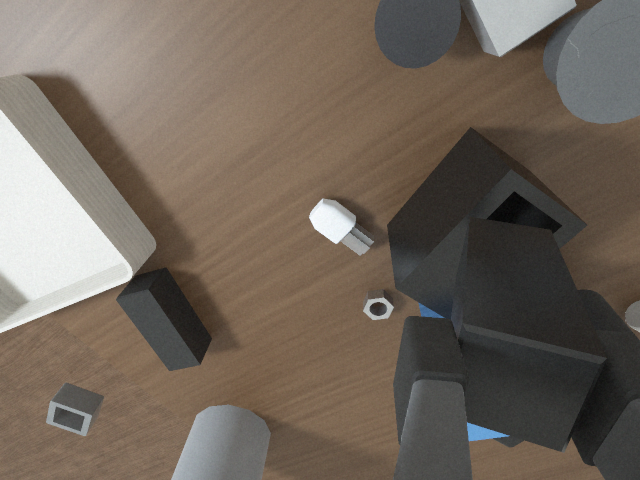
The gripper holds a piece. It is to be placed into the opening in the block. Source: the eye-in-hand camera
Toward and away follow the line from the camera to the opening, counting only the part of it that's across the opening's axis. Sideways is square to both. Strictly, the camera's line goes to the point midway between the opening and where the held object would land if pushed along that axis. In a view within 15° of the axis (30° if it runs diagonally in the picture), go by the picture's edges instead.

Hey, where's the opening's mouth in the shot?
(513, 232)
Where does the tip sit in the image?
(499, 255)
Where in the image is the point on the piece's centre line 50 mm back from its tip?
(509, 349)
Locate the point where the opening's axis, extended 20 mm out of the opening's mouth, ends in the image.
(533, 262)
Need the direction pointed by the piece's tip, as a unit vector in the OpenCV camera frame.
[0.35, -0.37, 0.86]
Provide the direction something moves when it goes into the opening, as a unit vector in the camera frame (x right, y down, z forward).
[0.08, -0.50, 0.86]
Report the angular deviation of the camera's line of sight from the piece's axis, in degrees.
24°
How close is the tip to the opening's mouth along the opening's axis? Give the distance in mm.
22.3 mm
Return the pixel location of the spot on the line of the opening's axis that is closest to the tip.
(536, 265)
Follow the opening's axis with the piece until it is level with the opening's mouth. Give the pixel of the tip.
(481, 223)
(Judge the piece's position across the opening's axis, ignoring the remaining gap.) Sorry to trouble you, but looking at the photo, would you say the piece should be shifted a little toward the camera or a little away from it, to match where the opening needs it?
away
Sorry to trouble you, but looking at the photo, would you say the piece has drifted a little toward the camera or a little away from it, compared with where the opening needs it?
toward
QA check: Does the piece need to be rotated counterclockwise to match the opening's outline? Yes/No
No
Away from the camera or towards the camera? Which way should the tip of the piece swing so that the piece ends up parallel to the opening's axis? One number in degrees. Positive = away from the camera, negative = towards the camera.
-15
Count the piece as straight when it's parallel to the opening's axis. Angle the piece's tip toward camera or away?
toward
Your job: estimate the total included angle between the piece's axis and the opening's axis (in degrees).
17°
